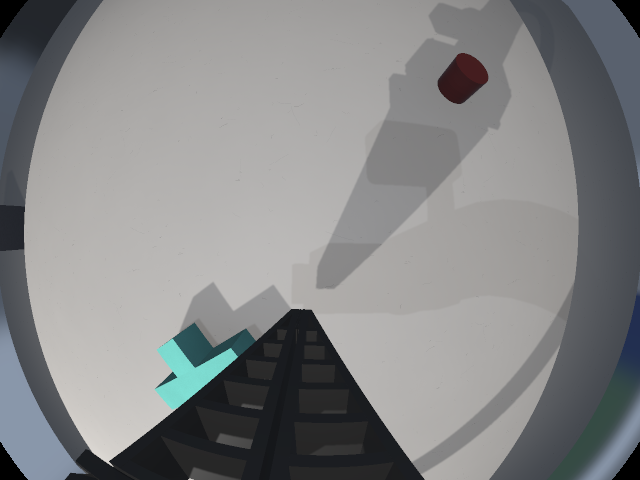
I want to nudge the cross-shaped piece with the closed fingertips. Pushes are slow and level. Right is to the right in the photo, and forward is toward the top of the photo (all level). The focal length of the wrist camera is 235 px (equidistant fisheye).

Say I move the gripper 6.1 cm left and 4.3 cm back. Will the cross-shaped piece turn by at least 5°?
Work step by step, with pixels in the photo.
The push goes from (301, 319) to (216, 369).
In the photo, it goes mostly left.
The center of mass is at (205, 373). Projected to the push's height, it's at (202, 376).
The push's line passes through the center of mass.
Pushing left, through the center of mass, slides it with almost no turn.
Answer: No

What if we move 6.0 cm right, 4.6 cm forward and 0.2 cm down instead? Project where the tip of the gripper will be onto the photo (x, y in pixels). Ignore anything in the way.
(401, 242)
